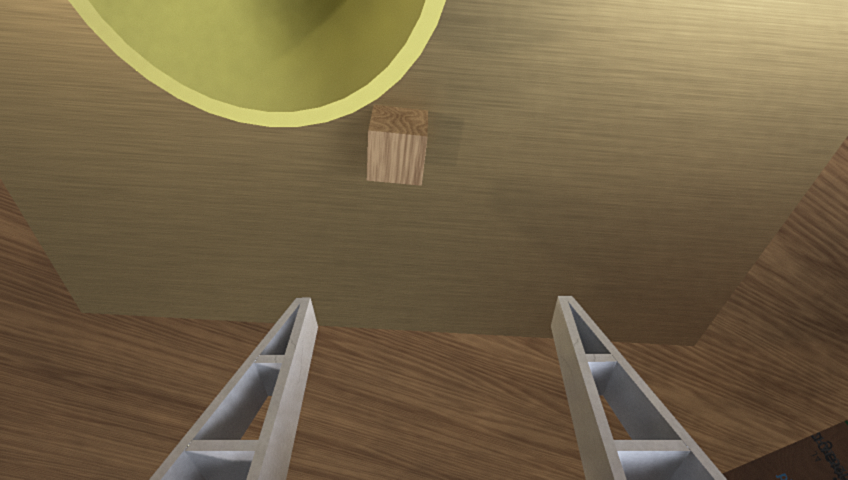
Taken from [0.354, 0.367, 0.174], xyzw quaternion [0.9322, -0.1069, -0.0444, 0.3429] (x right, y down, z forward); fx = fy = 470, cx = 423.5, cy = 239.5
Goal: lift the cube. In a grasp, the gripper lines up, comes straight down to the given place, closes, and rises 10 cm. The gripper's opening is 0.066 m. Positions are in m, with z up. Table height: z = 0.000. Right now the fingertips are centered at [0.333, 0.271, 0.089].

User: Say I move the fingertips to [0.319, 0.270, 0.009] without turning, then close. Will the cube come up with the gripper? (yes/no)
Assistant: yes

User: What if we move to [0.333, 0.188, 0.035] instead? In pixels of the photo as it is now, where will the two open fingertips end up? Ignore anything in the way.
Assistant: [401, 337] and [540, 337]

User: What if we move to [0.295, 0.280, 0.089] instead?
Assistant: [170, 310] and [409, 309]

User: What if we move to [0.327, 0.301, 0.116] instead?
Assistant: [199, 324] and [542, 323]
